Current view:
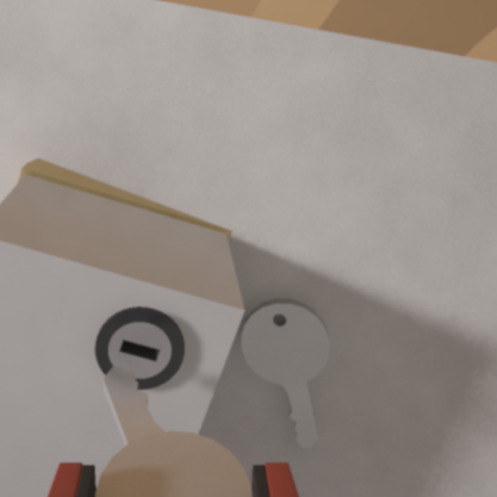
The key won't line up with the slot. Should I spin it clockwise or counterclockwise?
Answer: Spin it 18° clockwise.
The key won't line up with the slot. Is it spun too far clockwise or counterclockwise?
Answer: It's spun 18° too far counterclockwise.
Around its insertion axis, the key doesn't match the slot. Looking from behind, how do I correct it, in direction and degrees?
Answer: Clockwise by 18°
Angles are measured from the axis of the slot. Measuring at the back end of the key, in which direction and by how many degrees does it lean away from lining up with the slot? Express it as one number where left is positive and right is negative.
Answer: -21°
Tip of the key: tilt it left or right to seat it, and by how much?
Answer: Right by 21°
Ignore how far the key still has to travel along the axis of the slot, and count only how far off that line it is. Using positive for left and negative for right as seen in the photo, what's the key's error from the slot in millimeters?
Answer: +4 mm
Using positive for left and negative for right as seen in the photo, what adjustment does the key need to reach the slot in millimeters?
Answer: -4 mm
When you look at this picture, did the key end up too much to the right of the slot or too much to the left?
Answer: left
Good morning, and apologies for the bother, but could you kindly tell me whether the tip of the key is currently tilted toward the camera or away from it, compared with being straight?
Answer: Toward
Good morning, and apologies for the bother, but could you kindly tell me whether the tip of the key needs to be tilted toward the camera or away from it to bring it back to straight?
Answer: Away
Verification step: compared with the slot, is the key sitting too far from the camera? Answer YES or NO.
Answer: YES
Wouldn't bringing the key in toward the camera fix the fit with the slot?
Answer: Yes
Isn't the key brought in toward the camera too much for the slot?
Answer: No
